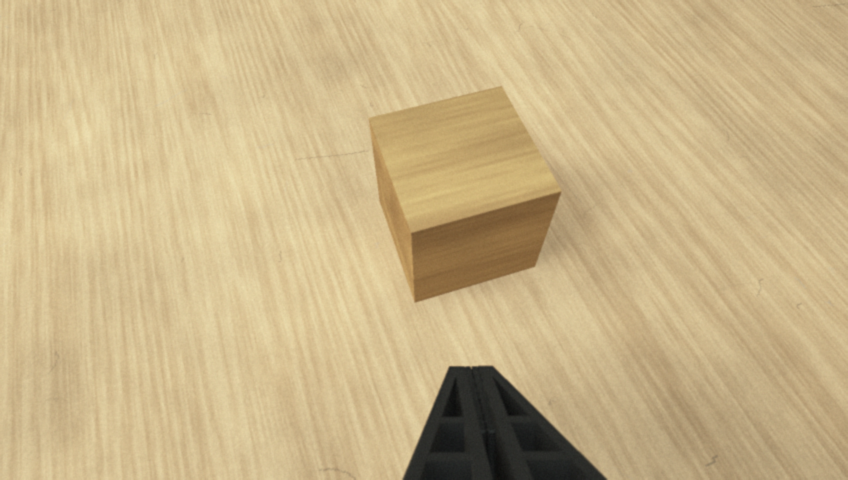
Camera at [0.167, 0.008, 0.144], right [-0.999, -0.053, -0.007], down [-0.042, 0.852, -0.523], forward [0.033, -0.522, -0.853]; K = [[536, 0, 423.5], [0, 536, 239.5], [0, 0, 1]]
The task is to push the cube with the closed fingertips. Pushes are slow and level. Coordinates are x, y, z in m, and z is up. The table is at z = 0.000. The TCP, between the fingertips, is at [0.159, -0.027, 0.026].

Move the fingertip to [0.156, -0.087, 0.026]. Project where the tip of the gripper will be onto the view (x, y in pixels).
[482, 173]

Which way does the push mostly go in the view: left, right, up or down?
up

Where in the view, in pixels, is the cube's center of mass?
[457, 197]

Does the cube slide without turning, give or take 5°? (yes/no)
no

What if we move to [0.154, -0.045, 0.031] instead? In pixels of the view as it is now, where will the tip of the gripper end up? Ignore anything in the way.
[495, 303]

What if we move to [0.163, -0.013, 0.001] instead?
[449, 472]

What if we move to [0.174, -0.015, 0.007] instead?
[405, 456]

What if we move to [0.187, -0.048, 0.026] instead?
[358, 294]
